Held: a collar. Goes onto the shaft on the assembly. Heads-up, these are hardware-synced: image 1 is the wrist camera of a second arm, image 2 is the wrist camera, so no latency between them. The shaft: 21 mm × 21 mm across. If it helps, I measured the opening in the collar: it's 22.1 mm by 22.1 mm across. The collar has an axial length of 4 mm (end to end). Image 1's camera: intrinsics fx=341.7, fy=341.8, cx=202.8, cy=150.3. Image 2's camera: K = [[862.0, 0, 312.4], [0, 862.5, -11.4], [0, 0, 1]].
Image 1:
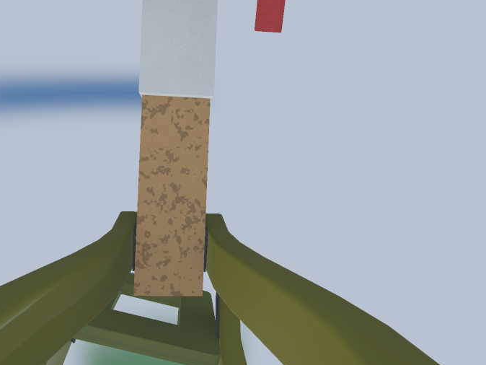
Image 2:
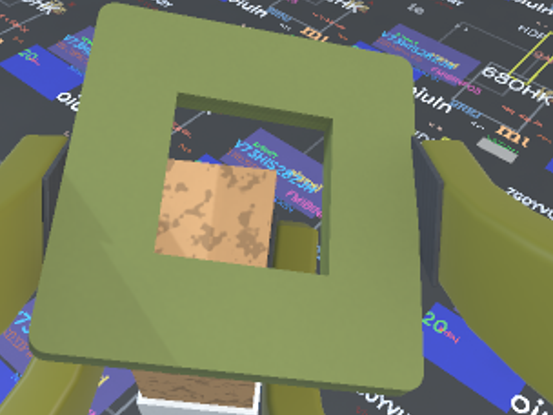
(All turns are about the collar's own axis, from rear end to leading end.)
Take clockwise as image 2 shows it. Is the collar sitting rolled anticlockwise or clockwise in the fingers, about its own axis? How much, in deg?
clockwise, 3.4°
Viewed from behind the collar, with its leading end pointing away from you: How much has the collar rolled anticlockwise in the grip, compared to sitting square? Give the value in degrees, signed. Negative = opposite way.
-3.4
